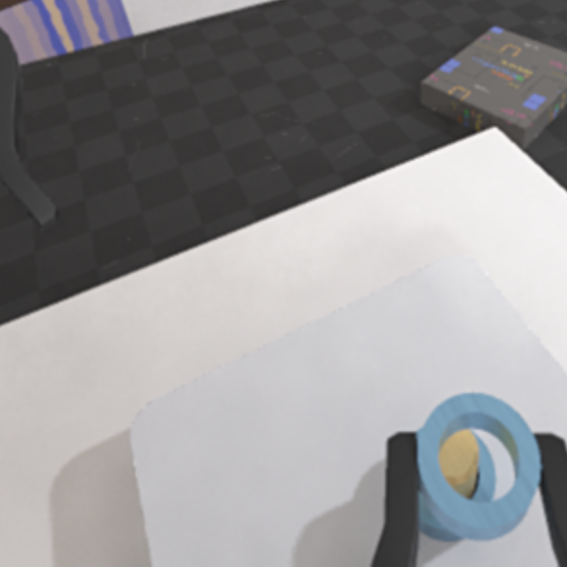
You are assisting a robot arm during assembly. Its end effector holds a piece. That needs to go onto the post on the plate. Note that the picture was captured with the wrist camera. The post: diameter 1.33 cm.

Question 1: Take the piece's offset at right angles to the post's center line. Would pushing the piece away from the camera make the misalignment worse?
No

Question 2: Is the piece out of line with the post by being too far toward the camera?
Yes

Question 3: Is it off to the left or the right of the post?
right

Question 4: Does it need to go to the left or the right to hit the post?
left

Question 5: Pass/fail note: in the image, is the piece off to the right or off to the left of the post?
Off to the right
